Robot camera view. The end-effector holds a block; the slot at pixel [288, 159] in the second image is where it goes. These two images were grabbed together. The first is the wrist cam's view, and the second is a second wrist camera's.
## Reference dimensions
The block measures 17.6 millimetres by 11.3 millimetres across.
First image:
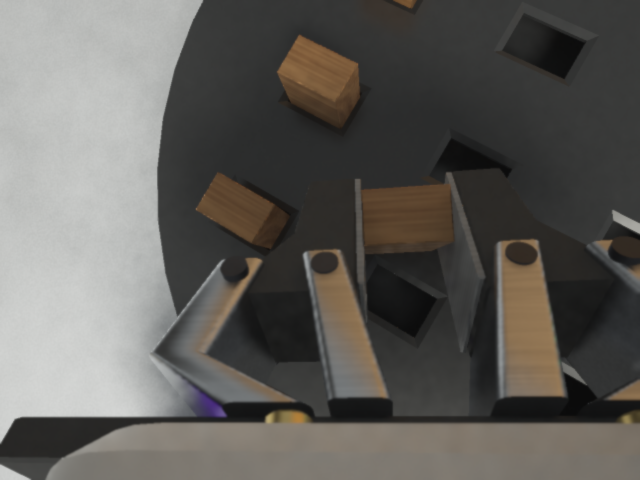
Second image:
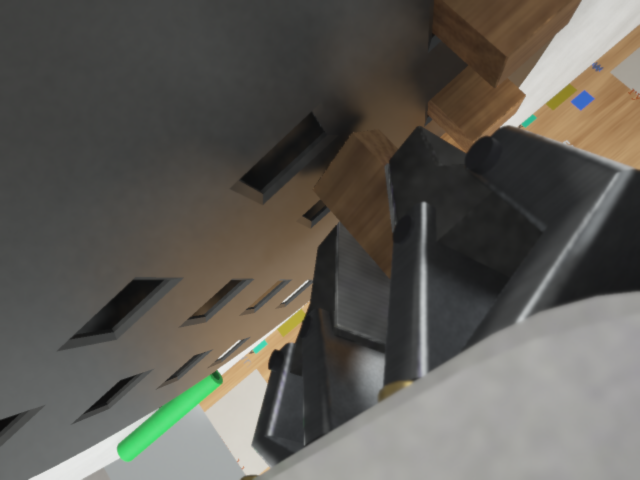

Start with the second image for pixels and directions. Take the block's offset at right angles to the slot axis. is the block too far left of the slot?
no

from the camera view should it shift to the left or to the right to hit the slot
to the left

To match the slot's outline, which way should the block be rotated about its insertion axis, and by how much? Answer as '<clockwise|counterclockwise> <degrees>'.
clockwise 33

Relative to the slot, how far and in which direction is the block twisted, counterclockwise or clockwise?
It's twisted 33° counterclockwise.

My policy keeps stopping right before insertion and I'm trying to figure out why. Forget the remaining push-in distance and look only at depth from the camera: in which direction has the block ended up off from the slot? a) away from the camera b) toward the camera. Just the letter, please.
a

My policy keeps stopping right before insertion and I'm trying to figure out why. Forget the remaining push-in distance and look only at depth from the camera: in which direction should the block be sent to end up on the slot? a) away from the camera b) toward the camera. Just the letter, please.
b
